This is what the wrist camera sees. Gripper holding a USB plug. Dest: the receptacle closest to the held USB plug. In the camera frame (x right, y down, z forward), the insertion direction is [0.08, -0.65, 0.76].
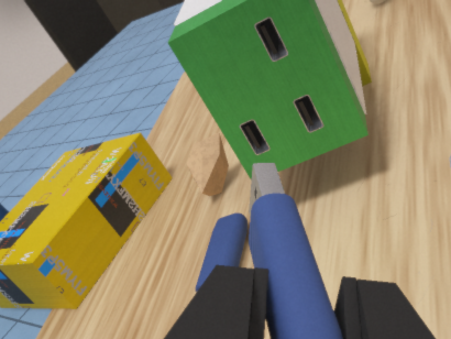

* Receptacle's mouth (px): [271, 39]
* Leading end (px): [261, 188]
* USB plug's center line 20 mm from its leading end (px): [279, 249]
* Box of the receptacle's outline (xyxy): [254, 17, 287, 61]
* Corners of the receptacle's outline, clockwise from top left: [254, 25], [269, 17], [287, 54], [273, 61]
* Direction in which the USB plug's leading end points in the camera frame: [-0.13, -0.64, 0.76]
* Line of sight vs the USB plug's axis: 34.7 degrees
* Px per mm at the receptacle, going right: 3.2
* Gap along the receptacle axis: 83 mm
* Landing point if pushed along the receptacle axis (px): [276, 37]

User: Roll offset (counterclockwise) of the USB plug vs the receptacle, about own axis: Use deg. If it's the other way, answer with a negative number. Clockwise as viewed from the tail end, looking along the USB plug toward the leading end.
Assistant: -32.0

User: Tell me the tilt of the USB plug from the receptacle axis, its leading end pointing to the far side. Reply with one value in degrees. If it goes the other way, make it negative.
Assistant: 1.3

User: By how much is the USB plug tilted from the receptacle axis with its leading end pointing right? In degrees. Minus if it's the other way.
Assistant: -12.1

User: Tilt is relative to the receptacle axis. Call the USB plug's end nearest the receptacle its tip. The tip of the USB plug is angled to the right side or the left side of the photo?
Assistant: It is angled to the left side.

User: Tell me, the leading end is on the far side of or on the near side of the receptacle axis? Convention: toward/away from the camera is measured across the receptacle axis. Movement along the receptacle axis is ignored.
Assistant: Near side

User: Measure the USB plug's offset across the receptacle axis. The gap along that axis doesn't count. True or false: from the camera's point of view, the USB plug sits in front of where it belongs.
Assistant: True

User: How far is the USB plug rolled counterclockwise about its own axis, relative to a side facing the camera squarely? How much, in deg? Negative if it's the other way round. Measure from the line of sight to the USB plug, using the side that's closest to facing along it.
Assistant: -18.2
